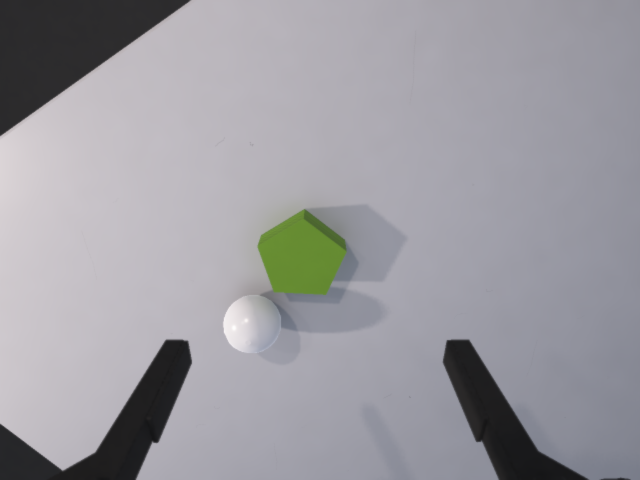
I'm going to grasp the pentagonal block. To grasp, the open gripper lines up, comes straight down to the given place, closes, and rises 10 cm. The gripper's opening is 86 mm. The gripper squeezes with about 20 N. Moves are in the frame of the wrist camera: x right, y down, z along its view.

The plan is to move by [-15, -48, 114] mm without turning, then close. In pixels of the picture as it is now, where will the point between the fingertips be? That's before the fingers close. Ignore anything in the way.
[295, 224]

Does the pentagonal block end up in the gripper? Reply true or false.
false
